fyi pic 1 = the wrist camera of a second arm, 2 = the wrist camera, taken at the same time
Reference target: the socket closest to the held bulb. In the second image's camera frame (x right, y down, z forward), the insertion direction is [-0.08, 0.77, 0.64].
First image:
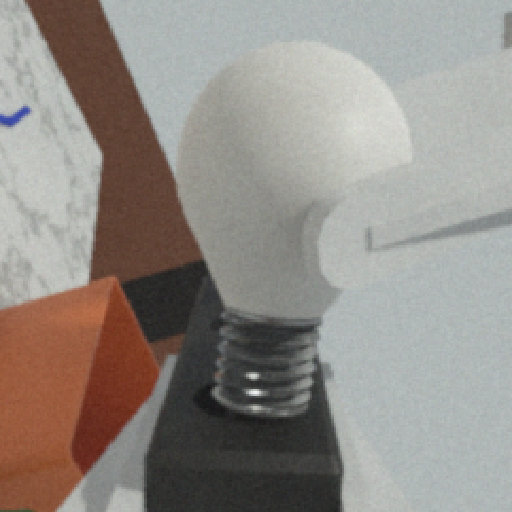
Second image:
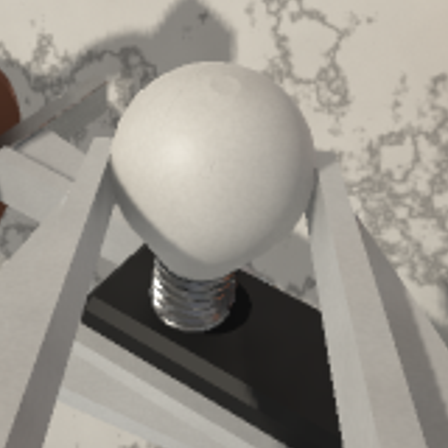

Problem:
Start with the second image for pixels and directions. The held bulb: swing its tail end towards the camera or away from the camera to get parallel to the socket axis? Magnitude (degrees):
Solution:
Away, 6°

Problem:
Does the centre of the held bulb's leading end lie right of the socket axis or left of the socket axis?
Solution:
Left

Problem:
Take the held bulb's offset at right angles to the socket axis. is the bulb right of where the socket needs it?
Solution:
no

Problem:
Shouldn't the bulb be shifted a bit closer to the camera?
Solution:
No

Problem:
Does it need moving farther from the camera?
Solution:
Yes.

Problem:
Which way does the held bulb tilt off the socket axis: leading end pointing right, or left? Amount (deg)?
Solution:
Left, 1°
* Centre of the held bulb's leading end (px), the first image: (260, 401)
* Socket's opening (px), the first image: (243, 399)
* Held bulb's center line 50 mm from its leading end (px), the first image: (304, 88)
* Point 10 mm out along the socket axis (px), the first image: (246, 345)
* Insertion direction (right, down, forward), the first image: [-0.04, 0.92, 0.40]
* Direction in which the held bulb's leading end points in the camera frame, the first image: [-0.12, 0.93, 0.34]
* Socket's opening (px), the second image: (208, 301)
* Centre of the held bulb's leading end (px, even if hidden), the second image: (190, 300)
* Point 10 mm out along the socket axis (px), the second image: (214, 266)
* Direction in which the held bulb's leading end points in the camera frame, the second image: [-0.08, 0.70, 0.71]
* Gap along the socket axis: 0.9 mm
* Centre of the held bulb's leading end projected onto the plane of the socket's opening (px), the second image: (190, 303)
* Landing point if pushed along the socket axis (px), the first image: (260, 405)

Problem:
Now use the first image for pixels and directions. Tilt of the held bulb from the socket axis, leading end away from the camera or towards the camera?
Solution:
Towards

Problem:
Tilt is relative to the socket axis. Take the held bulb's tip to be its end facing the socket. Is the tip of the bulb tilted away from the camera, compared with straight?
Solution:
No
